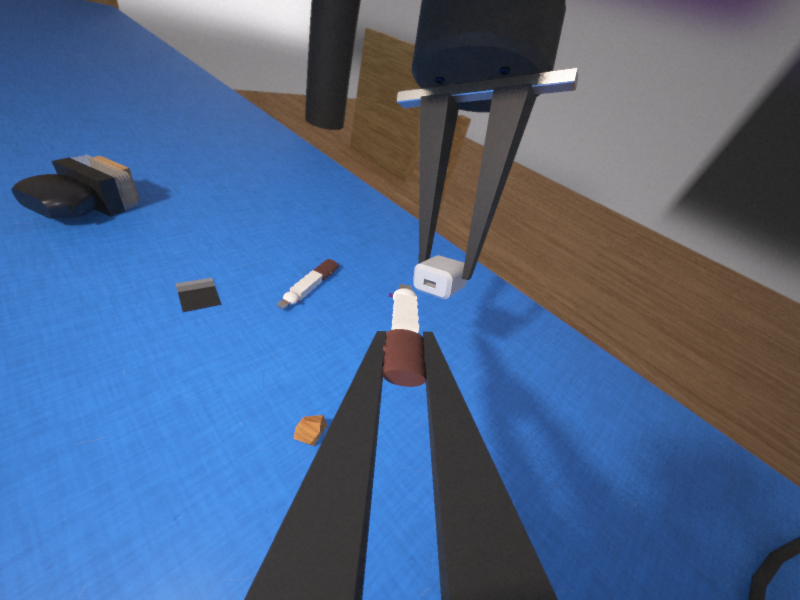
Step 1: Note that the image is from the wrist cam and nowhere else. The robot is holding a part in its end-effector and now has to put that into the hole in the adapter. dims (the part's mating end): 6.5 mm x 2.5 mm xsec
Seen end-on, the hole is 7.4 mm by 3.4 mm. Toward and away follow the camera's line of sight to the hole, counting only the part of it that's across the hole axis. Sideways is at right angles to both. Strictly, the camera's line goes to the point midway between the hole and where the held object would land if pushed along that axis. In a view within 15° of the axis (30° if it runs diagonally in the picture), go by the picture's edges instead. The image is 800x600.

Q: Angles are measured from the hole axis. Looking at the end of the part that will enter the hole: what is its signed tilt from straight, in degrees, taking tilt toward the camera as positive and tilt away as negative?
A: -28°
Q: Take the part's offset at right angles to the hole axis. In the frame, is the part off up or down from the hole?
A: up
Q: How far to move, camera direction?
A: 2.2 mm toward the camera.
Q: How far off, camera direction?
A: 2.2 mm too far from the camera.
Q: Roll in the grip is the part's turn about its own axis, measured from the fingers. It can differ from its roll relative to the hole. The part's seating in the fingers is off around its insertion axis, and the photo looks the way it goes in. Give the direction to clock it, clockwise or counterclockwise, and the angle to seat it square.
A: counterclockwise, 10°
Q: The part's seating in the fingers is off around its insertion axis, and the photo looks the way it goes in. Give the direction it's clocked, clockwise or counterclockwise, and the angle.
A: clockwise, 10°
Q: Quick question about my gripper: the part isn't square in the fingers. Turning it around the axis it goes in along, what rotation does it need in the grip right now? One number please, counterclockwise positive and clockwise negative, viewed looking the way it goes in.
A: 10°
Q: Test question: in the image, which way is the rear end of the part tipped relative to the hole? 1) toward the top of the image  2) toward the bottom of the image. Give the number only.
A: 2
